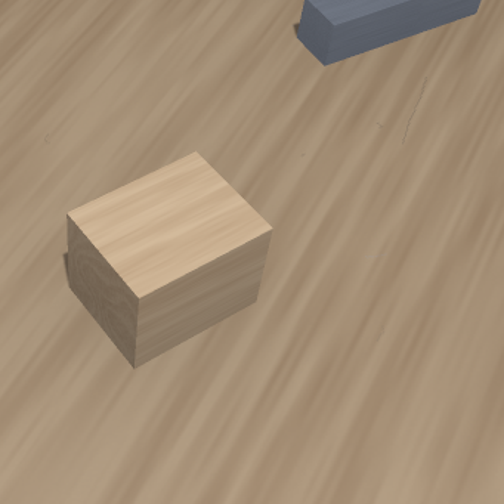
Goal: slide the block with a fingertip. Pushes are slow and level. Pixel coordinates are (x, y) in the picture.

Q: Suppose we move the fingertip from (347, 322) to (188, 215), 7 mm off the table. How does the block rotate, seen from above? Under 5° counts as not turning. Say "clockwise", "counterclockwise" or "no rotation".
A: counterclockwise
